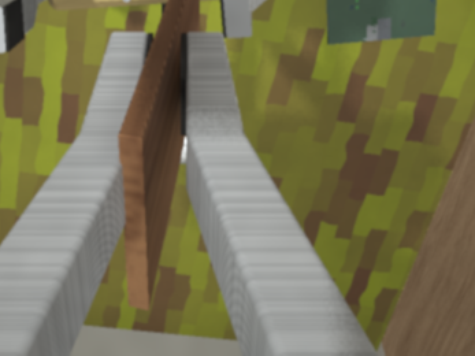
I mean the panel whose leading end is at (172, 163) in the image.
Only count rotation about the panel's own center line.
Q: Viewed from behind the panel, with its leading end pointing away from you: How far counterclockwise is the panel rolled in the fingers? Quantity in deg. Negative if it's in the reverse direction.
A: -11
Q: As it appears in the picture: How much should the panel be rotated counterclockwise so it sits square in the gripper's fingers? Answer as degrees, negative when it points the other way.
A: 11
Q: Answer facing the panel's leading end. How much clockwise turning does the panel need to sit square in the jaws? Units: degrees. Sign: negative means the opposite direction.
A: 11
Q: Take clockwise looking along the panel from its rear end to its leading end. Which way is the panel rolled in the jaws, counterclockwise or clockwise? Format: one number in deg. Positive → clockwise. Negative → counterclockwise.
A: 11
